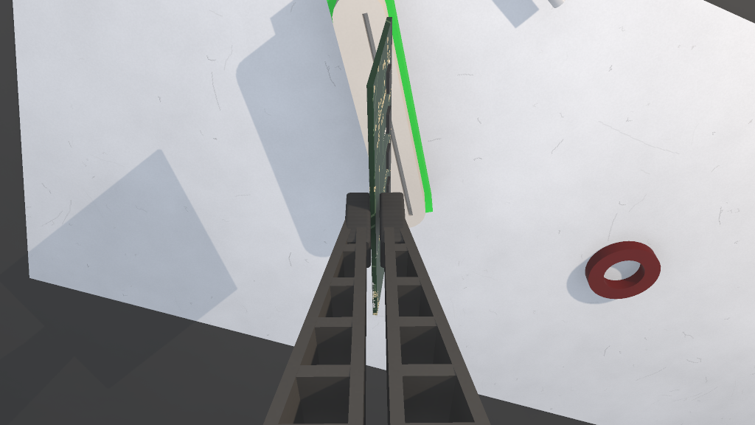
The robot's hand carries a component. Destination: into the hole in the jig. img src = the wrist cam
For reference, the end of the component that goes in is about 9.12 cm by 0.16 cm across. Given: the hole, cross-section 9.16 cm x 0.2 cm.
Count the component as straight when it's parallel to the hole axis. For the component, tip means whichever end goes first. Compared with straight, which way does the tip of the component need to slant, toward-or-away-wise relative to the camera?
Away from the camera
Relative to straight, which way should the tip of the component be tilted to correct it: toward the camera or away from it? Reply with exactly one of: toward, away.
away
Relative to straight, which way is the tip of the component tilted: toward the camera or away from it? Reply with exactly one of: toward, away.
toward
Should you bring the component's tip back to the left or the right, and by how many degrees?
The left, 5°
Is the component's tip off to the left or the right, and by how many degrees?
The right, 5°
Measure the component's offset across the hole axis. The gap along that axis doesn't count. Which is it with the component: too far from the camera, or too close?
Too close to the camera, 8 mm.
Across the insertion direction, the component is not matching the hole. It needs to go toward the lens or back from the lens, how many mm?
Back from the lens, 8 mm.
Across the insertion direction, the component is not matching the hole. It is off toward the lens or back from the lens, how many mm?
Toward the lens, 8 mm.
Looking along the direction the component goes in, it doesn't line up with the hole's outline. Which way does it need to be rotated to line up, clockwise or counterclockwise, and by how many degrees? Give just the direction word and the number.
counterclockwise 12
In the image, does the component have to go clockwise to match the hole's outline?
No.
